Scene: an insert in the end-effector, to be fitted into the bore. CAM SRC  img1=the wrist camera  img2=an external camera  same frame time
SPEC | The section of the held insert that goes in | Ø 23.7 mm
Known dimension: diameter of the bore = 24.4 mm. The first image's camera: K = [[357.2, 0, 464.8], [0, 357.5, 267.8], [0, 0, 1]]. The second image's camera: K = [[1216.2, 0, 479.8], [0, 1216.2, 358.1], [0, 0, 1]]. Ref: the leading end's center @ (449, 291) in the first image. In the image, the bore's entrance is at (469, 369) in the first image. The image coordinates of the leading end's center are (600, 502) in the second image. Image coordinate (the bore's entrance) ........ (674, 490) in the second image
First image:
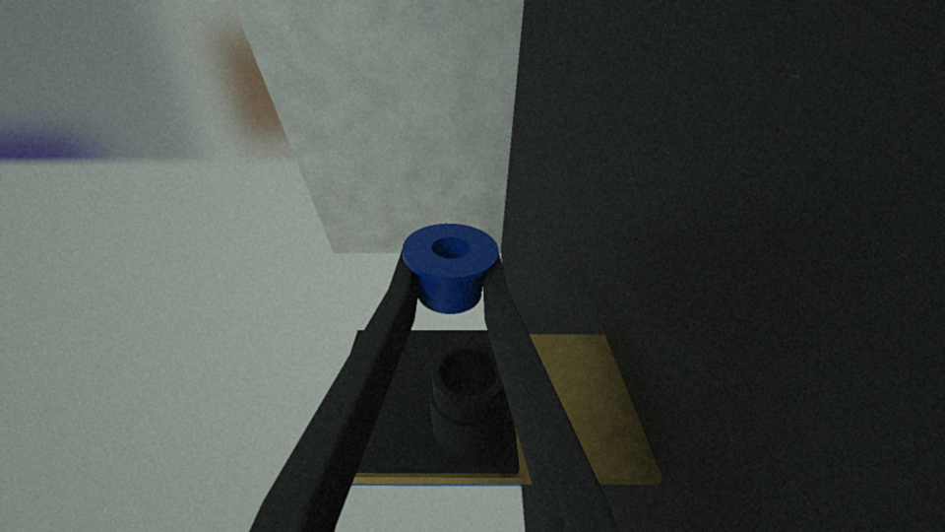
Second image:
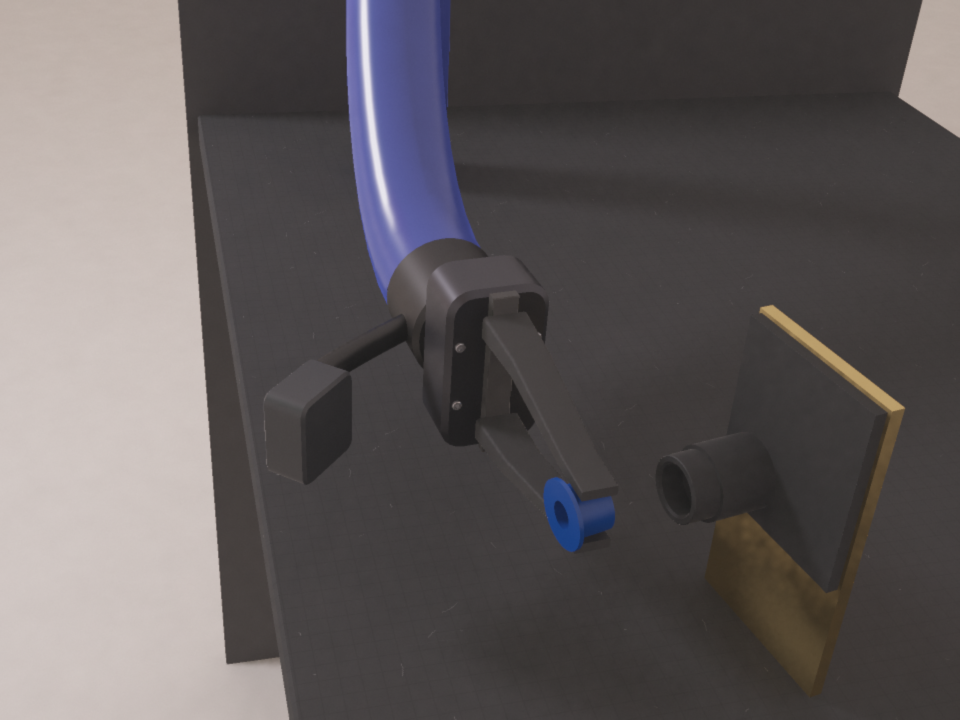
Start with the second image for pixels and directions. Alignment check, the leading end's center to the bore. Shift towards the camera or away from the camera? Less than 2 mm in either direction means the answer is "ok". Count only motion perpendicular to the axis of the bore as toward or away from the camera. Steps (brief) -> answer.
The second image: leading end at (600, 502), bore at (674, 490)
The first image: leading end at (449, 291), bore at (469, 369)
Let g be the gap along the axis, d the offset away from the second image's camera, and s the offset downward in the second image
s ≈ -2.8 mm
In the second image it looks 31.8 mm out along the axis: 0.86 g + 0.5 d = 31.8
In the first image it looks 27.5 mm out along the axis: 0.6 g - 0.58 d + 0.56 s = 27.5
Solving: g = 41.3 mm, d = -7.4 mm
Final answer: away
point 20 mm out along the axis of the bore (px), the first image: (469, 338)
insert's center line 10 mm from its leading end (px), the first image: (450, 269)
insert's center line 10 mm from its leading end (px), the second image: (580, 509)
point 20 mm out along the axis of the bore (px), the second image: (636, 500)
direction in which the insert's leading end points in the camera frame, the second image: [0.90, -0.23, 0.36]
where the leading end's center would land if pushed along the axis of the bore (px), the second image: (681, 481)
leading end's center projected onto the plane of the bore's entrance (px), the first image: (452, 363)

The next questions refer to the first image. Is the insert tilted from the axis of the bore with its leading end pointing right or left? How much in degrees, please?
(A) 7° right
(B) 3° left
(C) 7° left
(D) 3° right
B
